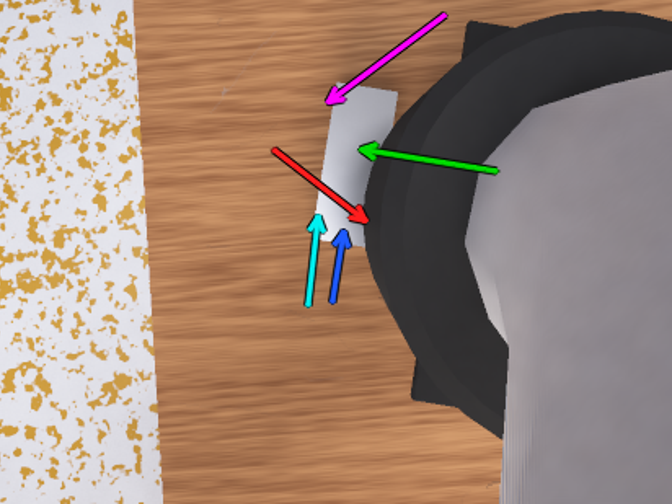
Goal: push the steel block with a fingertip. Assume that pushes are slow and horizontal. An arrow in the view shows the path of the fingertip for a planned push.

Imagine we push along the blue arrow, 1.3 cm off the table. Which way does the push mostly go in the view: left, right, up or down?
up

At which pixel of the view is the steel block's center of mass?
(353, 165)

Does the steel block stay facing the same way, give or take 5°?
Yes.
